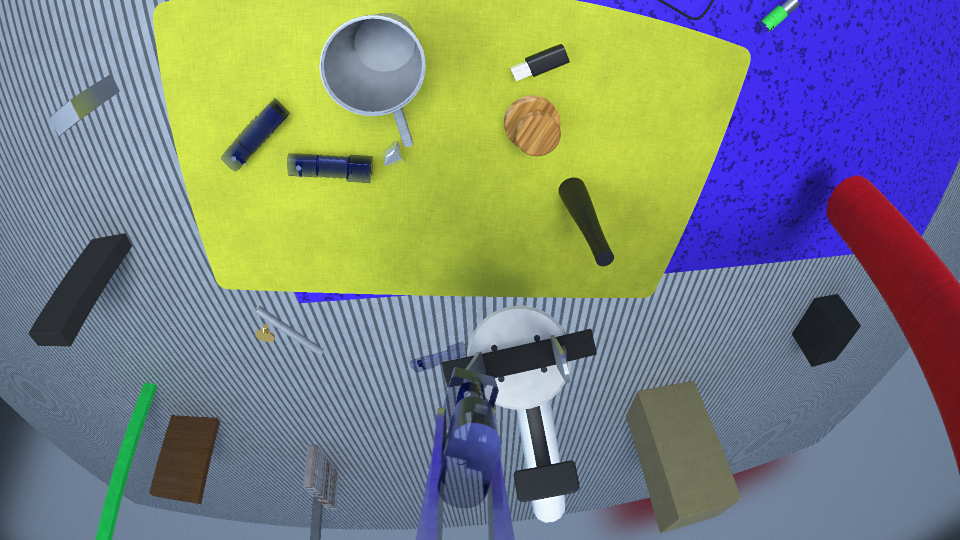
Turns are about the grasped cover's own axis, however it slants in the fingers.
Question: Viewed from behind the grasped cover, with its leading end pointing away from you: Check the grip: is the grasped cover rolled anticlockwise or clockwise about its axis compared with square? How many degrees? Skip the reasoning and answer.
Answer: clockwise, 14.7°
